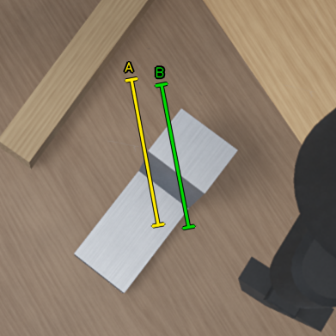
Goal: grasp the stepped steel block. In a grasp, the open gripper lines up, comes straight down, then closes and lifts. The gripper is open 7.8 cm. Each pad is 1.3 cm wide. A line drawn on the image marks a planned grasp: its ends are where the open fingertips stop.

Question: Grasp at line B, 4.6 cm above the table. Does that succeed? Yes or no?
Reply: Yes
